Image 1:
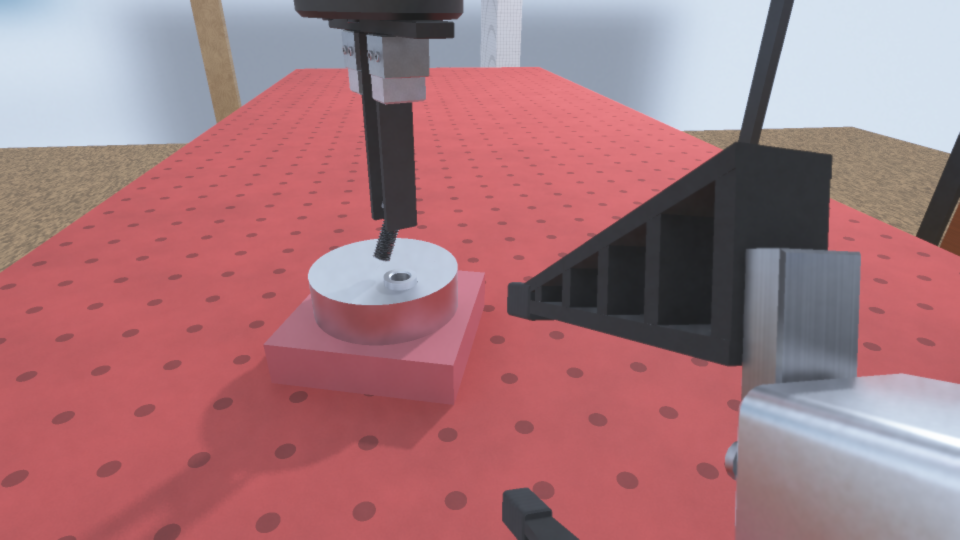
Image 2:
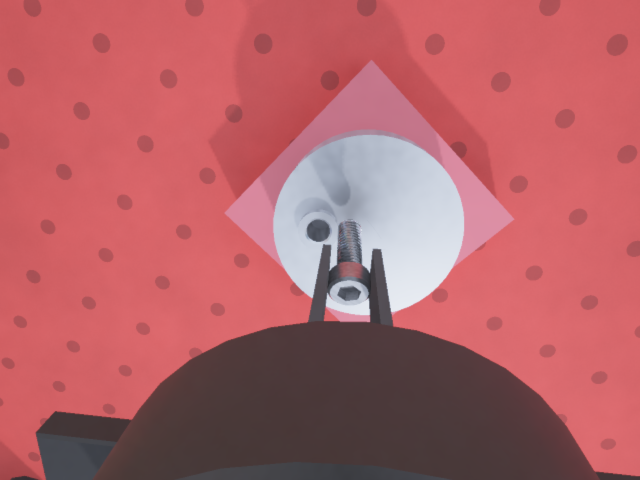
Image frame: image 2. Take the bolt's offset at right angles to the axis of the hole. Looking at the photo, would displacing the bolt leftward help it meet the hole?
Yes
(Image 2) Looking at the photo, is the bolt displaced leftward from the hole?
No
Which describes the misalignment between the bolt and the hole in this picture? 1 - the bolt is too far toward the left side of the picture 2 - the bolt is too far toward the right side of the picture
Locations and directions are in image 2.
2
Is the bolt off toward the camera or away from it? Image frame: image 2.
toward
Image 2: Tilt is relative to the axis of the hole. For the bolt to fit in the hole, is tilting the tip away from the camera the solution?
Yes
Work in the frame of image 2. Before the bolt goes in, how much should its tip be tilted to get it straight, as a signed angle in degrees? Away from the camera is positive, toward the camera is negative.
+22°
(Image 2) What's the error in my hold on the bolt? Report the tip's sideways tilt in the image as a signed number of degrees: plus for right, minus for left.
-4°
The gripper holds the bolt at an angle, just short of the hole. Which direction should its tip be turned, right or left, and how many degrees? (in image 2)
Right, 4 degrees
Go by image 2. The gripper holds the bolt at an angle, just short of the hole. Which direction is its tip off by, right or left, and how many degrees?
Left, 4 degrees
